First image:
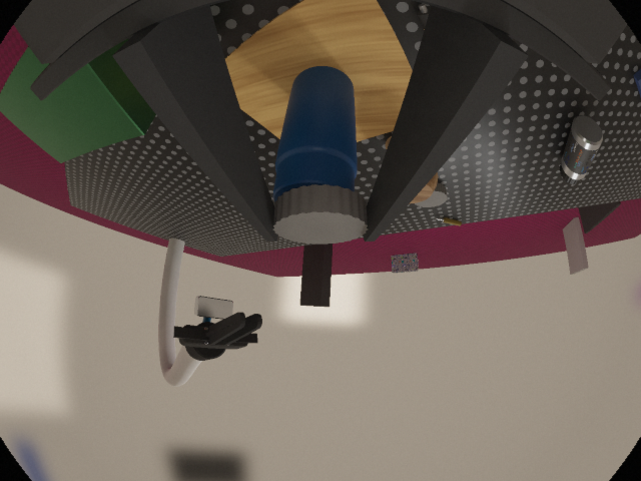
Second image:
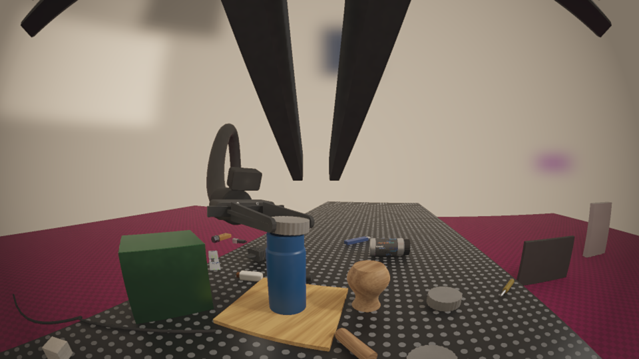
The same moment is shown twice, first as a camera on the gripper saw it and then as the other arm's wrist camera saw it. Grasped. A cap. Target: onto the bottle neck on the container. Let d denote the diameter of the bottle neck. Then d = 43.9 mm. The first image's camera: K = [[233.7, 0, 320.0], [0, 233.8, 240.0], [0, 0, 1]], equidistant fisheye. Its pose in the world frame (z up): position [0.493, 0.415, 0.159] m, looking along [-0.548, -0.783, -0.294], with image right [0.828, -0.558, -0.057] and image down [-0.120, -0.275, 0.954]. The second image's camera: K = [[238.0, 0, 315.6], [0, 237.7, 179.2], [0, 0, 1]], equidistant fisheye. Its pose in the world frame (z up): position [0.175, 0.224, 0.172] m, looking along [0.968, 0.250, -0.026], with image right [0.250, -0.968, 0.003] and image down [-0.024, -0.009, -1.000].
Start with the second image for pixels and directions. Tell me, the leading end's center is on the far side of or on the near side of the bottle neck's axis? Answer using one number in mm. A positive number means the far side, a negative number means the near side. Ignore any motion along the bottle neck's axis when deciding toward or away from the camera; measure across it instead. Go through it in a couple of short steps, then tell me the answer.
The second image: leading end at (288, 230), bottle neck at (285, 232)
The first image: leading end at (320, 207), bottle neck at (313, 203)
Let g be the gap along the axis, d the offset away from the second image's camera, and s the offset to the right in the second image
s ≈ 3.6 mm
In the second image it looks 2.6 mm out along the axis: 0.97 g + 0.25 d = 2.6
In the first image it looks 2.2 mm out along the axis: 0.9 g - 0.38 d + 0.23 s = 2.2
Solving: g = 2.2 mm, d = 1.7 mm
Answer: 1.7
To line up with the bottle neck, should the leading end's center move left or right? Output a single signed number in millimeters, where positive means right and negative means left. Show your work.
Leading end at (288, 230), bottle neck at (285, 232)
Gap along the axis ≈ 2.2 mm
Pushed straight on, it lands at (288, 232)
Its miss has a component of 3.1 px right
Scale that way ≈ 0.86 px/mm
Offset = 3.1 / 0.86 = 3.6 mm
Answer: -3.6
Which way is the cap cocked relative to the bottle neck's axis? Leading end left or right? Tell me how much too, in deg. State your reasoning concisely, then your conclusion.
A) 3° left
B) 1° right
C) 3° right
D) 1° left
Leading end at (288, 230)
10 mm back along its center line: (288, 222)
If it were straight, that would be at (288, 222)
The difference has a component of 0.4 px right
At about 0.86 px/mm, that's 0.4 / 0.86 = 0.5 mm
Its rear end leans asin(0.5 / 10) = 3° that way, so its leading end points left
Answer: A
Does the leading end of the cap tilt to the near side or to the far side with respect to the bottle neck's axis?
near side
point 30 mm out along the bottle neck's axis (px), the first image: (309, 258)
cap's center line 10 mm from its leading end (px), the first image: (320, 225)
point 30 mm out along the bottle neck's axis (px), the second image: (284, 207)
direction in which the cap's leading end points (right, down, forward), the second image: [-0.05, 1.00, -0.01]
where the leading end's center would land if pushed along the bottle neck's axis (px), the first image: (320, 204)
